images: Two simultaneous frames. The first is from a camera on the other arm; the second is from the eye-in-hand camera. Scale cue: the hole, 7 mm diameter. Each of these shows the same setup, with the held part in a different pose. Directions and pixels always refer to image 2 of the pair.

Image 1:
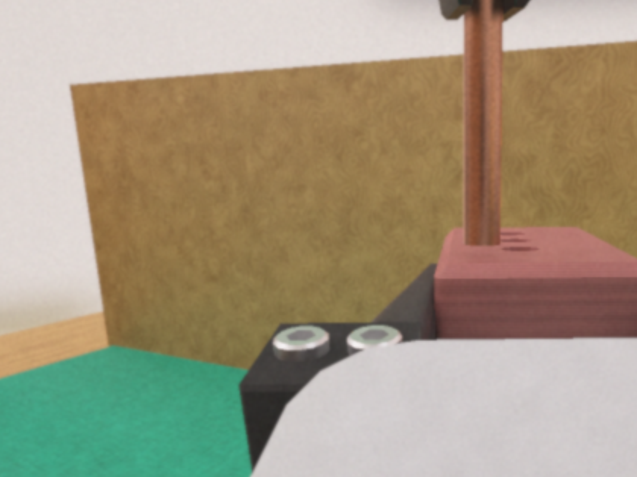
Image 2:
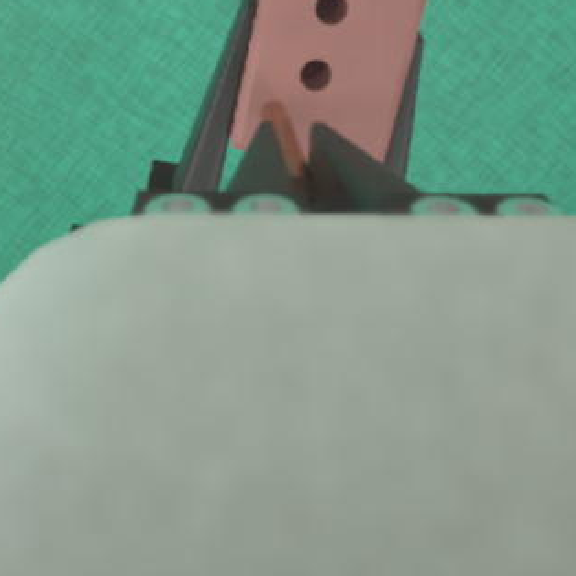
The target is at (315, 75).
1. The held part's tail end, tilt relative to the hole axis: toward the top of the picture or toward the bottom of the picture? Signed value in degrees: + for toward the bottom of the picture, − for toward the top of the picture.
+1
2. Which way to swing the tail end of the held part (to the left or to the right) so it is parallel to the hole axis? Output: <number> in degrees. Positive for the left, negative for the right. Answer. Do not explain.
+1
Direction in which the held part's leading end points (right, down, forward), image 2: [-0.03, -0.30, 0.95]
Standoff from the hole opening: 2.1 mm

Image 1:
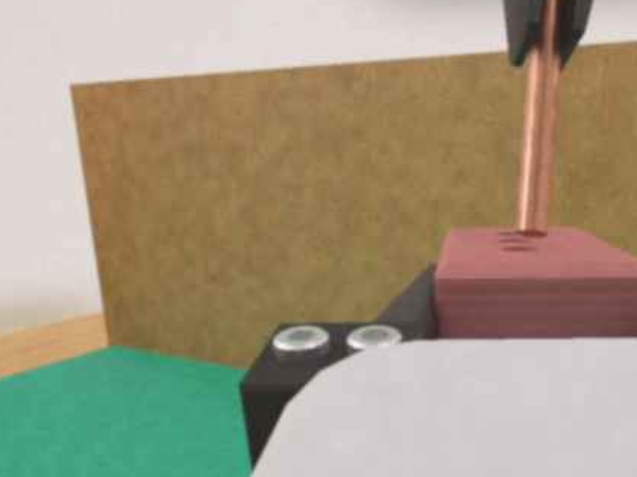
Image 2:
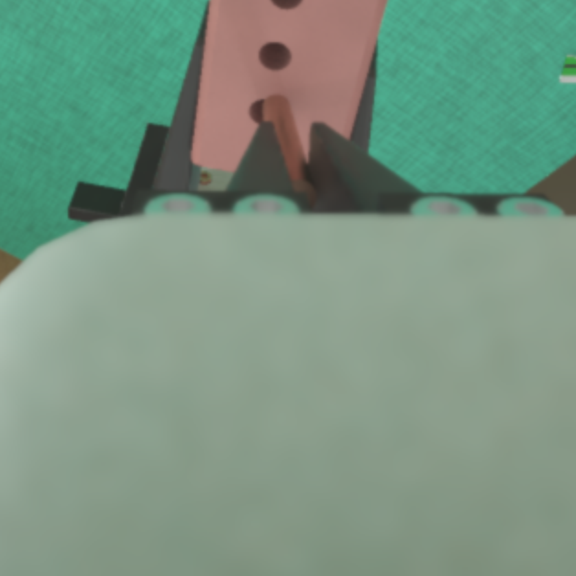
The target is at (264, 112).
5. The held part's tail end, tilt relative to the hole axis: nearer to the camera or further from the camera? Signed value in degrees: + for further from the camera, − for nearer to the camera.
-19
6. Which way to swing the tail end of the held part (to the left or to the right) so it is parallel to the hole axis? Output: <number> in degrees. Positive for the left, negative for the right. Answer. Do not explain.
+6
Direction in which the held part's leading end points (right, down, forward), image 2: [-0.02, -0.34, 0.94]
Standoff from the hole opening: 2.5 mm

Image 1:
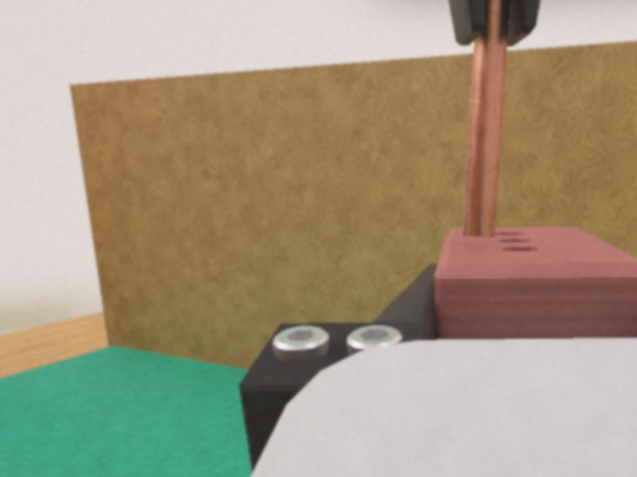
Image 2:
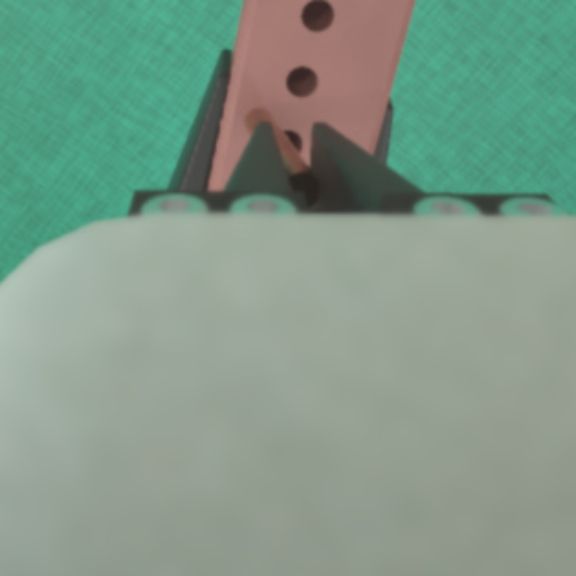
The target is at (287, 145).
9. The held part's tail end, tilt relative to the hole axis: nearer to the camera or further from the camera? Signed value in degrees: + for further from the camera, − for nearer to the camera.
-4
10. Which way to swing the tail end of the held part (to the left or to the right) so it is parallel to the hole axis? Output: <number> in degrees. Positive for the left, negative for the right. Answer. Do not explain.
+6
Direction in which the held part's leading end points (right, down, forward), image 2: [-0.11, -0.26, 0.96]
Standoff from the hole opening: 1.9 mm

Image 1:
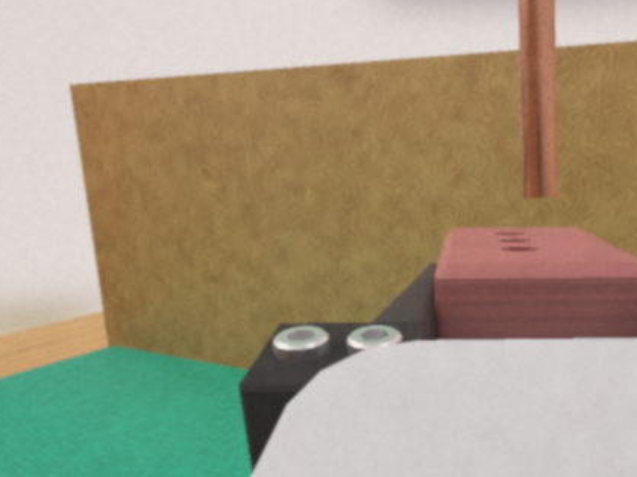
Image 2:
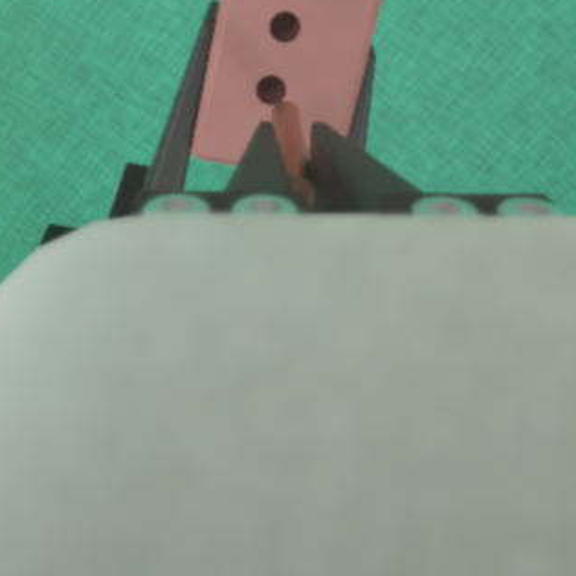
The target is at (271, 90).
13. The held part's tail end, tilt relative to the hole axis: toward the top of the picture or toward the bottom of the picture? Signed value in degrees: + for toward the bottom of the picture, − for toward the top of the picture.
-1
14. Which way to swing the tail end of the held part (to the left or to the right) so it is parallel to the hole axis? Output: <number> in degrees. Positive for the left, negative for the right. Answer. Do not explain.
-2
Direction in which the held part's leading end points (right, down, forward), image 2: [0.02, -0.30, 0.95]
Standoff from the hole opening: 9.6 mm
